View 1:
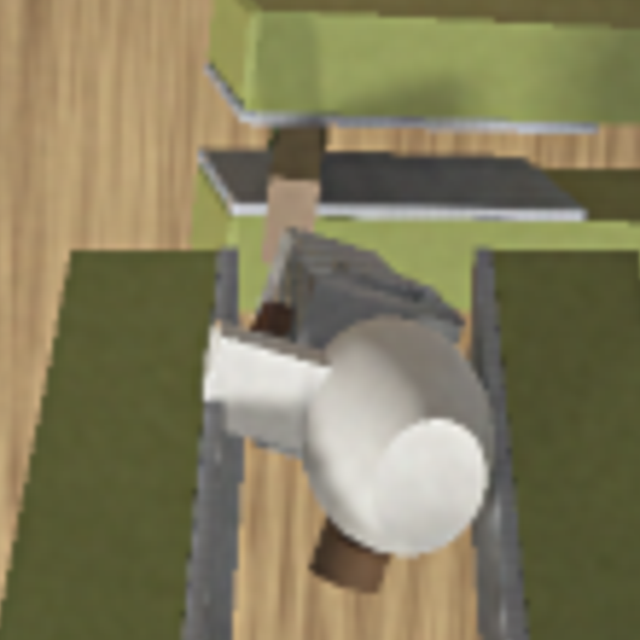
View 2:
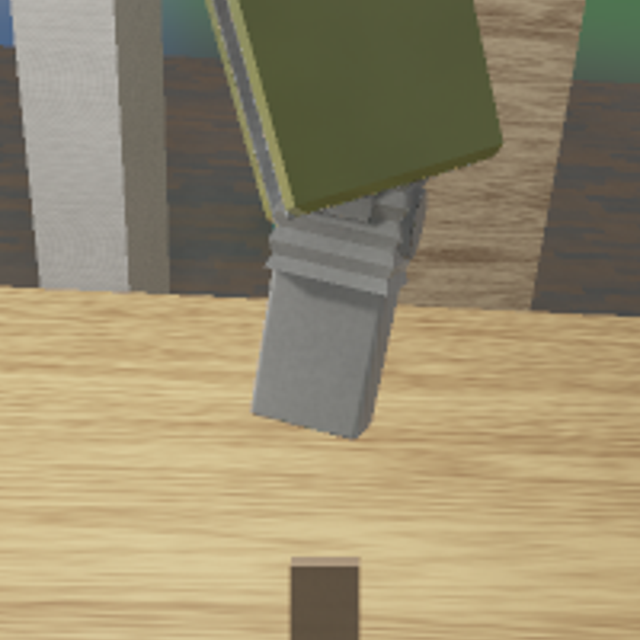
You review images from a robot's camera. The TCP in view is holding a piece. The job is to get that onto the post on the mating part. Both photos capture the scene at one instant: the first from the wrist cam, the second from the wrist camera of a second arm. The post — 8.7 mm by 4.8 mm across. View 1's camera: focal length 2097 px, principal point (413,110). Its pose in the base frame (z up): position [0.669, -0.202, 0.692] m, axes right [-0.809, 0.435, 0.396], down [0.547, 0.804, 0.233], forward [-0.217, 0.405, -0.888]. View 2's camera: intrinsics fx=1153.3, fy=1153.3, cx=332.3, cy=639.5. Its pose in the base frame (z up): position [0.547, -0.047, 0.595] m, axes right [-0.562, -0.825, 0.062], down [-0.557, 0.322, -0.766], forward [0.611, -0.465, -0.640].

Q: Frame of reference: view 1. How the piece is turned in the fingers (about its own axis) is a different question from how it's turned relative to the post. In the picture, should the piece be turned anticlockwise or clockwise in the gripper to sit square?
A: anticlockwise
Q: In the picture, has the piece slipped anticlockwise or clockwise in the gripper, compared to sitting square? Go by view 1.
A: clockwise
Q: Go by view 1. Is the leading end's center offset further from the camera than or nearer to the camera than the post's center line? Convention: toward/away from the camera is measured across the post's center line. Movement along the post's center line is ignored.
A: Further
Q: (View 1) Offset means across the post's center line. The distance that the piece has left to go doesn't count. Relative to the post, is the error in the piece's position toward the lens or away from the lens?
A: Away from the lens
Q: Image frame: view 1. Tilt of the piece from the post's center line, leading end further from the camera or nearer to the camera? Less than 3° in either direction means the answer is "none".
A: Further
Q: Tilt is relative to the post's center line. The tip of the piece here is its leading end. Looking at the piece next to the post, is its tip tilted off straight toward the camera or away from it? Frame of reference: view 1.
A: Its tip is tilted off away from the camera.
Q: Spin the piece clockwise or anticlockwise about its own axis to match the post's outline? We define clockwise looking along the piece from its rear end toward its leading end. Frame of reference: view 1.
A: Anticlockwise
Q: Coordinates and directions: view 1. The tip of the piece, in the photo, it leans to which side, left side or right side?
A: left
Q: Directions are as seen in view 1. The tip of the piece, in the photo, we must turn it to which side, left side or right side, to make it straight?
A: right
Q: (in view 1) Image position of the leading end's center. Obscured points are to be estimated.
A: (311,308)
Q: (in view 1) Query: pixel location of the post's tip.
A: (290,223)
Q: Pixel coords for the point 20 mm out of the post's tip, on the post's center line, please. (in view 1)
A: (283,295)
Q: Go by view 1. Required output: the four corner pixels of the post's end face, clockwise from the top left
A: (269,177), (319,182), (310,267), (261,262)
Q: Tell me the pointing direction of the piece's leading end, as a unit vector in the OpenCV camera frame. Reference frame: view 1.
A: [-0.18, -0.10, 0.98]
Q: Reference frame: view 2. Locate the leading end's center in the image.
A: (311,419)
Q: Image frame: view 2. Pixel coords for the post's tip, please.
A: (325,562)
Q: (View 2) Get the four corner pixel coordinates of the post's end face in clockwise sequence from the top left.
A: (291,557), (359,557), (360,567), (290,566)
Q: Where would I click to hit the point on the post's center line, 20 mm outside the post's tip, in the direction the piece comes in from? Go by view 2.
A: (326,399)
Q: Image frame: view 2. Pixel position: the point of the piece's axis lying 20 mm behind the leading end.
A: (344,244)
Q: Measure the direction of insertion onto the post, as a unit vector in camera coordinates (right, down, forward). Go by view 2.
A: [-0.01, 0.95, 0.31]
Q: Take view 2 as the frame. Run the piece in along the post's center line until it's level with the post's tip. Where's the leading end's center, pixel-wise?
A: (311,567)
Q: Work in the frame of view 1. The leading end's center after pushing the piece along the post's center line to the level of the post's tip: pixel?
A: (315,242)
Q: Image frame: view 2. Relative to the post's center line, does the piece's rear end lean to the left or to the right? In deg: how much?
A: Right, 10.2°
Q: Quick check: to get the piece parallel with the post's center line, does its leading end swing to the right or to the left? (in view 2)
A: Right
